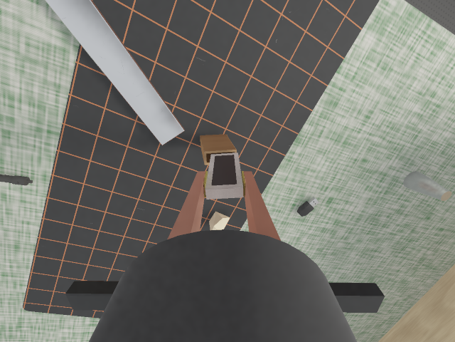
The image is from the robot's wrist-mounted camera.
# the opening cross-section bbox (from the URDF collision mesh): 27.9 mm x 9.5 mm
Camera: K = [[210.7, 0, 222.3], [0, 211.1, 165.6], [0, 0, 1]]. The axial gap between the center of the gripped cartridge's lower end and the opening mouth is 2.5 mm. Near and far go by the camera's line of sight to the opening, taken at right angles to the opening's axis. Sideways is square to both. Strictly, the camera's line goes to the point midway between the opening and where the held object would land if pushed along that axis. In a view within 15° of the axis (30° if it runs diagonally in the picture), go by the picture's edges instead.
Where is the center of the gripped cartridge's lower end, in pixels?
[224, 157]
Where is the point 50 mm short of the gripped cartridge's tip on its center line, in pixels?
[224, 181]
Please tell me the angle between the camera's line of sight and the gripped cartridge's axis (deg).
22.2°
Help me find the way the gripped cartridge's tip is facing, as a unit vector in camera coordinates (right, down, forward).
[0.01, -0.42, 0.91]
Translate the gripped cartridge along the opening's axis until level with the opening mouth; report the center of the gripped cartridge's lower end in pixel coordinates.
[224, 156]
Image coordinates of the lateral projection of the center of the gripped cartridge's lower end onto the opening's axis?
[221, 158]
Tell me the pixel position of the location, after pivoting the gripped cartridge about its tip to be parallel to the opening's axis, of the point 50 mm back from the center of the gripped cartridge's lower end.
[235, 181]
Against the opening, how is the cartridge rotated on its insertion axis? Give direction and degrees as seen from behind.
Anticlockwise 3.9°
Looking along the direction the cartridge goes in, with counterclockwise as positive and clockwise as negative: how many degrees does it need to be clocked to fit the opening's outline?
-3.9°
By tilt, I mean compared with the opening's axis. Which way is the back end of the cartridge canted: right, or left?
It's canted left.
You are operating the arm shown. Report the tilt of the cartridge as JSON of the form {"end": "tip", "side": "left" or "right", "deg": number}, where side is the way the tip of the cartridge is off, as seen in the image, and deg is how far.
{"end": "tip", "side": "right", "deg": 9.5}
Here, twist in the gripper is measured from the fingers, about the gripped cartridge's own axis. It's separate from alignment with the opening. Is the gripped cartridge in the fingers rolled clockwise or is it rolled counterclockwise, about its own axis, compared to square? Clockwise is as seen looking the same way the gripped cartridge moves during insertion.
Counterclockwise
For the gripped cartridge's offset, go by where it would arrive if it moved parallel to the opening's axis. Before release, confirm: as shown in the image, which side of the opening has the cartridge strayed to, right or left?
Right
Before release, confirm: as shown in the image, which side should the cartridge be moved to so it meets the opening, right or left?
Left
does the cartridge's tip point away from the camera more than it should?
yes
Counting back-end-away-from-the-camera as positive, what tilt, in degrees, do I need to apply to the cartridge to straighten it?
3.9 degrees
